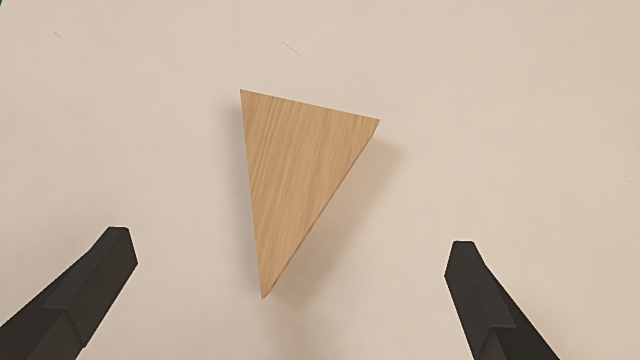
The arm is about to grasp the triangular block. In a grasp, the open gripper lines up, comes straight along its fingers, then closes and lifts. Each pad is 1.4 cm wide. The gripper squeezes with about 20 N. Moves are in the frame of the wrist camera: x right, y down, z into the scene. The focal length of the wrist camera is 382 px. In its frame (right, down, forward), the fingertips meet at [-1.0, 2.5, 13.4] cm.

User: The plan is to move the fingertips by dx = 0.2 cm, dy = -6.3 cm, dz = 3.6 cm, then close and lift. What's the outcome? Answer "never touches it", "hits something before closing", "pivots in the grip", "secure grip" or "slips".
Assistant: never touches it
